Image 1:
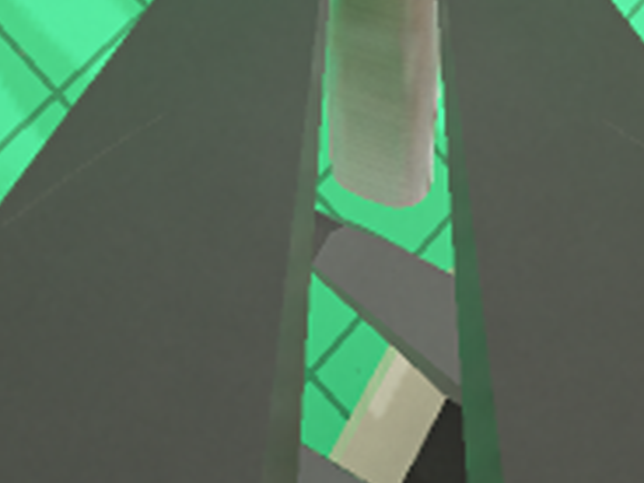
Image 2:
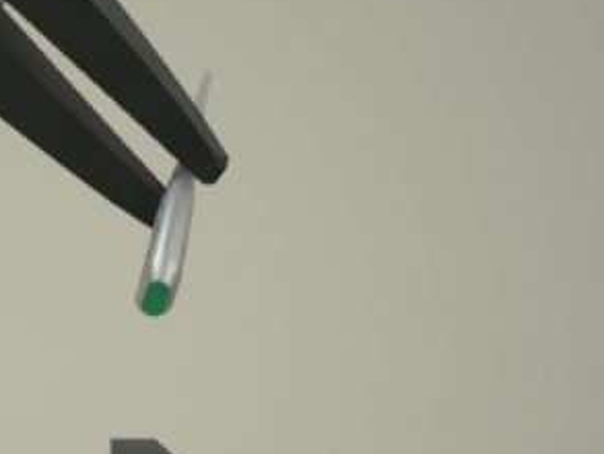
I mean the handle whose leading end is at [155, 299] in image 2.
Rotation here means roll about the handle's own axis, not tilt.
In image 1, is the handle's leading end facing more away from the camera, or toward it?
Away

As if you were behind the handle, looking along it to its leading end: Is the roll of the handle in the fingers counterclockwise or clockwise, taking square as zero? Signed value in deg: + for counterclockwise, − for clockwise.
-18

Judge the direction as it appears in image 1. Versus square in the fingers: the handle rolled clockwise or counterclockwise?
Clockwise

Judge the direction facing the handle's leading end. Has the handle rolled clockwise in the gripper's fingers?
No
